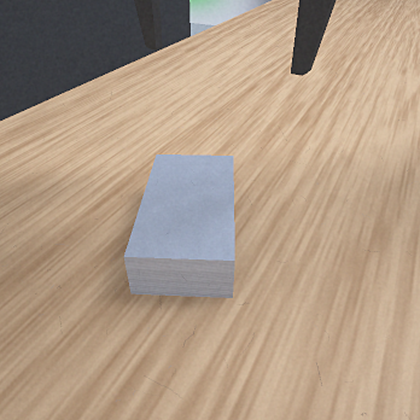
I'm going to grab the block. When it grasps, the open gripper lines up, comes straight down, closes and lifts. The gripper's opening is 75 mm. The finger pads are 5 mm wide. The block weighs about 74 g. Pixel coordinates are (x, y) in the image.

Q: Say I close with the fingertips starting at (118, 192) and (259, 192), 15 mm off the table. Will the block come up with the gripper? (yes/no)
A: yes
